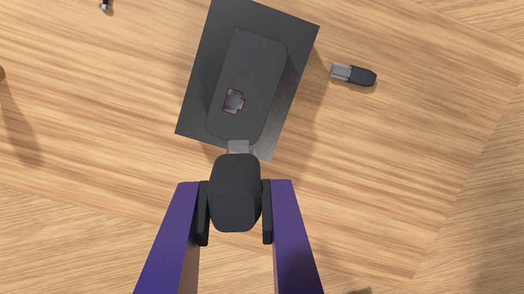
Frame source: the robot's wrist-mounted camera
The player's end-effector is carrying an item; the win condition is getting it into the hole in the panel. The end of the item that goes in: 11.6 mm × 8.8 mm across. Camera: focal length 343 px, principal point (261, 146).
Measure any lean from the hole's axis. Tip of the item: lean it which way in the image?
Left
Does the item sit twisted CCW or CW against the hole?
It sits twisted 20° CCW.
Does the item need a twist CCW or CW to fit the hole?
It needs a 20° twist CW.
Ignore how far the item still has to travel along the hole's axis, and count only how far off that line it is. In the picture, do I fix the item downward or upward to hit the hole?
Fix it upward in the picture.
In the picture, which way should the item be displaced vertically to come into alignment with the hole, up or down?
Up
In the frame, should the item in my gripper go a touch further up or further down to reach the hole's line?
up
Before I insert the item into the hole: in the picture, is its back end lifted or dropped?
Dropped
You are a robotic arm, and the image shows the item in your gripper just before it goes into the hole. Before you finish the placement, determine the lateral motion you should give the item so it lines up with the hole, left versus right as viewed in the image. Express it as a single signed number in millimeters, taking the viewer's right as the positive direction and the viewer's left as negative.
-4 mm
